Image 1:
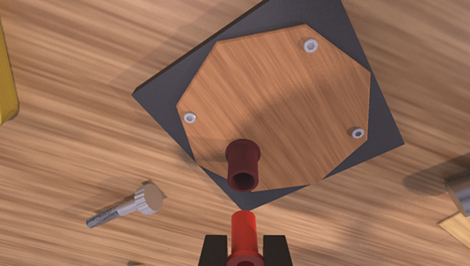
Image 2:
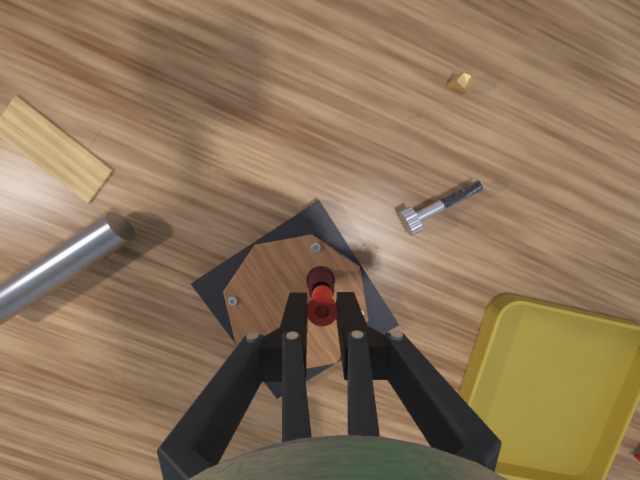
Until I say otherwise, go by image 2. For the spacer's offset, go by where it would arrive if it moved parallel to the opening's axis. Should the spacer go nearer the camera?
No

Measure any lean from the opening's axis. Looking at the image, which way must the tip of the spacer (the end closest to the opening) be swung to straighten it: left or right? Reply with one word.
left

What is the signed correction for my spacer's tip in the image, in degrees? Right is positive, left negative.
-2°
